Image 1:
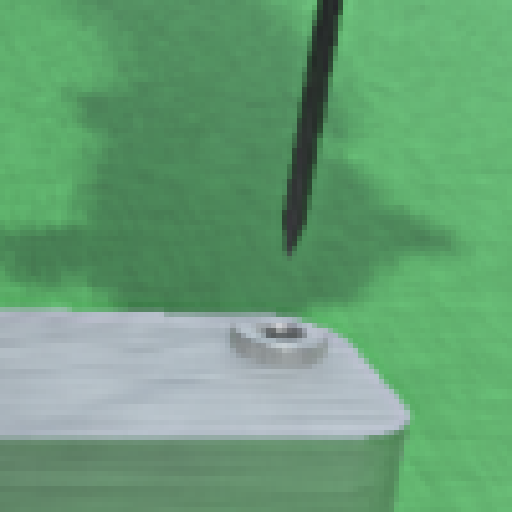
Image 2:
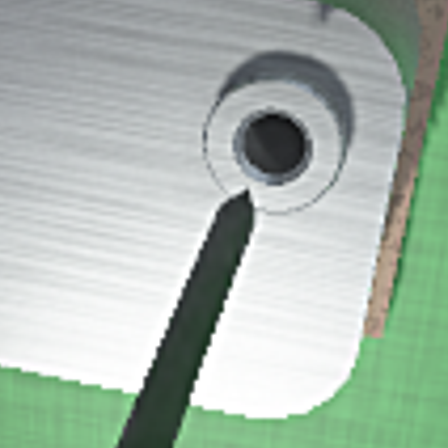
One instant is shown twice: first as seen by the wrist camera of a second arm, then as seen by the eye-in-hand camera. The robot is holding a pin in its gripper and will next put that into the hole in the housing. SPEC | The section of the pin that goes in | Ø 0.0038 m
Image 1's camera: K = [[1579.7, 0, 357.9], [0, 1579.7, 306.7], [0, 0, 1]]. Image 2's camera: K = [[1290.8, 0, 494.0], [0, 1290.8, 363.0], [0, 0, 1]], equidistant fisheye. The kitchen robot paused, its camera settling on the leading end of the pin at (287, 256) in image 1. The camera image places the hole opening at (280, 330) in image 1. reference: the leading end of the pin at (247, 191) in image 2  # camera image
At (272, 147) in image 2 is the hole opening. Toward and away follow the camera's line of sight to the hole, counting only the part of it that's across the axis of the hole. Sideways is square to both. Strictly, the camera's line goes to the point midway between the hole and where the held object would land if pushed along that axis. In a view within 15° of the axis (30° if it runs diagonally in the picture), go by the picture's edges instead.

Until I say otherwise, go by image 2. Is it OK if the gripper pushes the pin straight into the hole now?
No. Swing the pin's tail end 5° towards the camera, pivoting on its tip. Then guide it straight in.
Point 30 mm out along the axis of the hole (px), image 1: (304, 142)
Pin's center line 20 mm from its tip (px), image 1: (308, 131)
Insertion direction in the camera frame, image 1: [-0.13, 0.95, 0.30]
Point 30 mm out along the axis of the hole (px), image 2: (215, 262)
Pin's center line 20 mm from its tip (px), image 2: (204, 296)
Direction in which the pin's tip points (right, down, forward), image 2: [0.01, -0.54, 0.84]
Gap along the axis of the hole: 12.2 mm
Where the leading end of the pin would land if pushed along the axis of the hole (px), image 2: (268, 150)
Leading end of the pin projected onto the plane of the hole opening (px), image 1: (278, 331)
